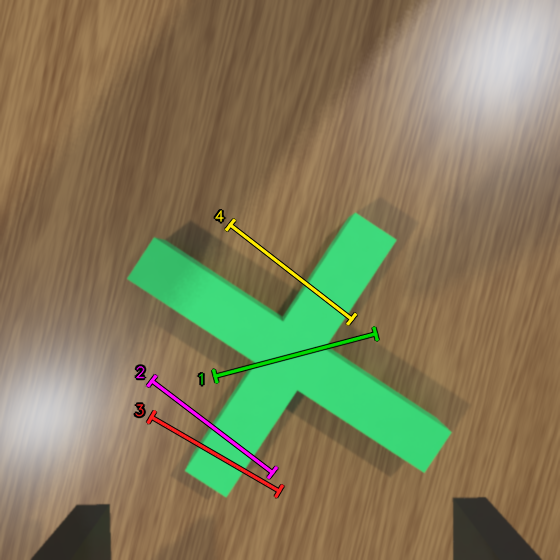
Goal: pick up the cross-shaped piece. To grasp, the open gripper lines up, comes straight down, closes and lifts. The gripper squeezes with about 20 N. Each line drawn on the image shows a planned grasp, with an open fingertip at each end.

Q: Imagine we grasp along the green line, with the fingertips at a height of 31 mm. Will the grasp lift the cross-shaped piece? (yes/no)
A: no
